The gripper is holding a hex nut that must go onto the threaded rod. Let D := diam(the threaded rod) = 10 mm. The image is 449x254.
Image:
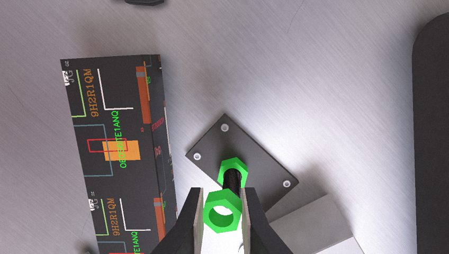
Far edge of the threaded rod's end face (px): (229, 209)
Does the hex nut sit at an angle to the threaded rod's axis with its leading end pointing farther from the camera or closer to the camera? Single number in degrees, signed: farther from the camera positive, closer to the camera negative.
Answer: -4
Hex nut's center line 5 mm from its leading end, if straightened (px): (223, 211)
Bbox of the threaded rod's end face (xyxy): [220, 191, 240, 209]
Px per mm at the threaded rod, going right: 2.1
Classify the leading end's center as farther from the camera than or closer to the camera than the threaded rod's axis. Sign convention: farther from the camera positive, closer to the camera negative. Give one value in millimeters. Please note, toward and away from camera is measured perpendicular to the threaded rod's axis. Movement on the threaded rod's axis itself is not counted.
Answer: -1.7
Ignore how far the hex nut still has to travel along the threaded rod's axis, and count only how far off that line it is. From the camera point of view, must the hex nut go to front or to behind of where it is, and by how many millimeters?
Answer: To behind, 1.7 mm
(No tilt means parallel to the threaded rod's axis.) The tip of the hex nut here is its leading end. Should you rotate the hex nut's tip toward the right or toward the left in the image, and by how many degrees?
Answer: Toward the left, 5°
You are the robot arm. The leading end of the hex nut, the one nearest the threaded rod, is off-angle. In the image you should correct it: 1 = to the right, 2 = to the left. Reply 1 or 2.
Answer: 2
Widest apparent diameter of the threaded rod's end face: 20 px
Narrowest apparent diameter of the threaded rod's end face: 18 px
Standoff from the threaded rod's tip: 7.4 mm
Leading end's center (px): (224, 205)
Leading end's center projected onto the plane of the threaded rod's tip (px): (225, 196)
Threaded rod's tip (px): (230, 200)
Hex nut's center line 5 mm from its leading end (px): (222, 211)
